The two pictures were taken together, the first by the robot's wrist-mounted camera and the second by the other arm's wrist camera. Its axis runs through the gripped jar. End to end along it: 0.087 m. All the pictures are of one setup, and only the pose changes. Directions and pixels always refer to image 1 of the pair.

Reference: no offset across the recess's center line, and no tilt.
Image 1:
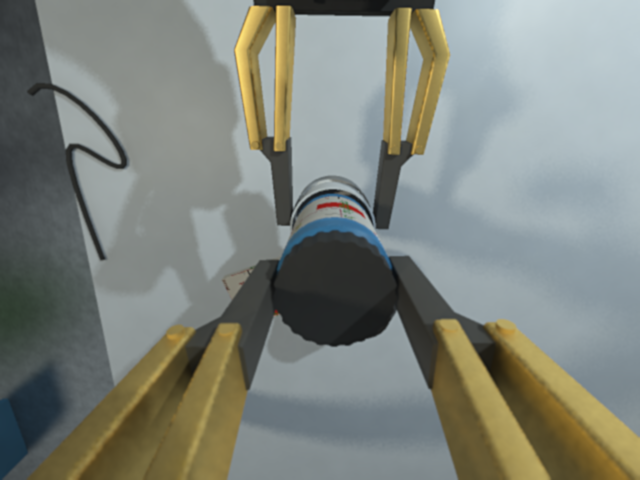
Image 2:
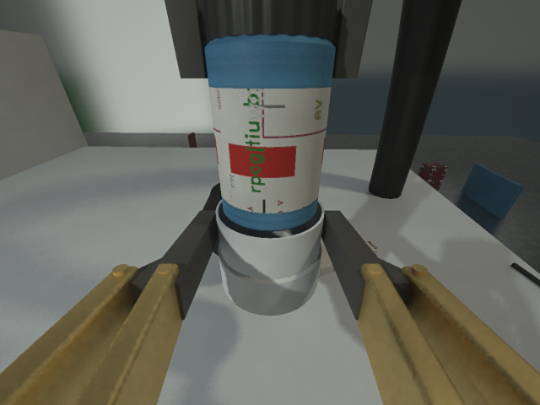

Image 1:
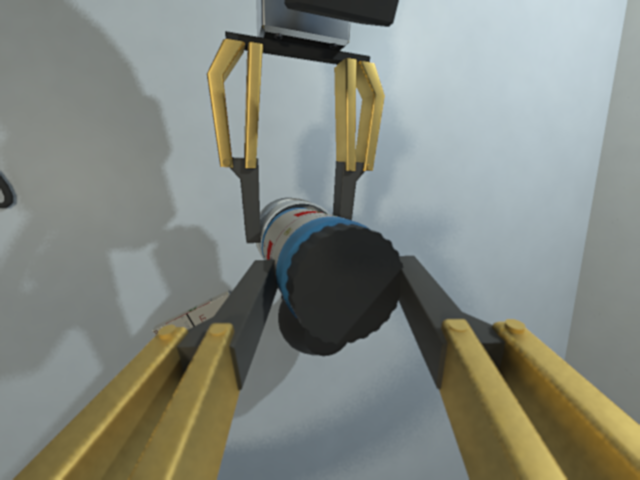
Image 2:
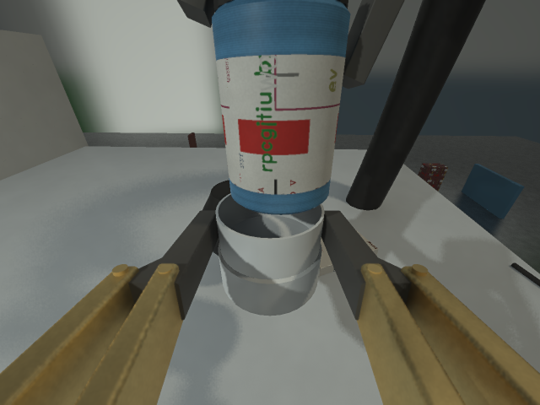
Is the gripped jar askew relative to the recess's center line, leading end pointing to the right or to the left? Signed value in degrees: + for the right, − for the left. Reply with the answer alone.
-0.9
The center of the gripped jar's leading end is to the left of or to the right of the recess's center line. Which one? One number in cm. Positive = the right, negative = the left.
-0.51
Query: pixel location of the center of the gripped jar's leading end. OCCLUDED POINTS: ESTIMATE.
(298, 244)
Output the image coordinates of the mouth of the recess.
(302, 242)
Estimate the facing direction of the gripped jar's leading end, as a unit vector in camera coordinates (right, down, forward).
[-0.32, -0.18, 0.93]
